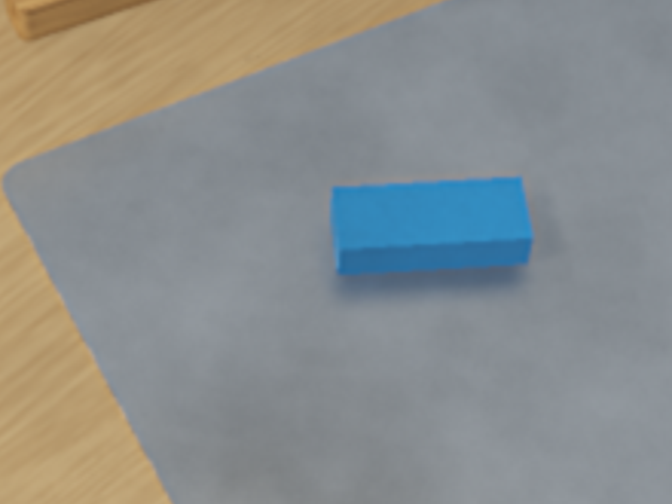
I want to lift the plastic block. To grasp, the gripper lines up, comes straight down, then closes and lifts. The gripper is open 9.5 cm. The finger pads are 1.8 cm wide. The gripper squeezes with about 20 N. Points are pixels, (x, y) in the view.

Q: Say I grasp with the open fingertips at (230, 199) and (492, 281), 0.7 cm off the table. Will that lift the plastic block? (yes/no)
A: no
